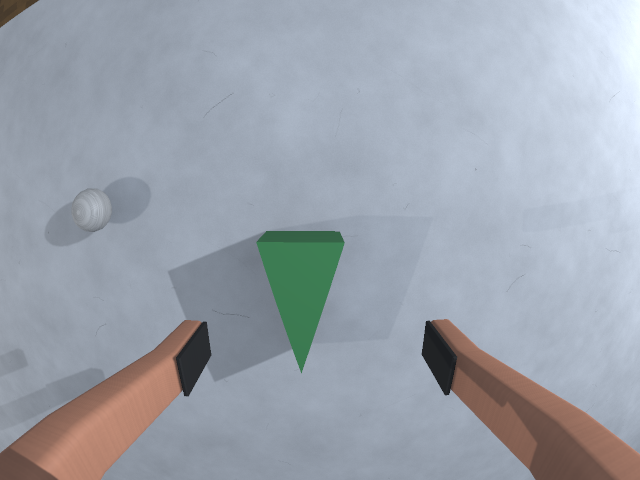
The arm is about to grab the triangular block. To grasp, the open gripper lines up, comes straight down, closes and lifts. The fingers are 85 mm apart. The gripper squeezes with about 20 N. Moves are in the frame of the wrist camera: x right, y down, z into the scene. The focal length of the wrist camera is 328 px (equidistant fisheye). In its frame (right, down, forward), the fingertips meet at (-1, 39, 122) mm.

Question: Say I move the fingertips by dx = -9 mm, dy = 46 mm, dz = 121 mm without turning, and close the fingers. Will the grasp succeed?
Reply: Yes.

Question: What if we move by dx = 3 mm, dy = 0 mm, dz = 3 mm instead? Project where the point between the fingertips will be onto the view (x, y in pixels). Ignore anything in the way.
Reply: (323, 339)

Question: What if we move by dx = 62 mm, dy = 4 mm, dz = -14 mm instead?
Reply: (482, 354)
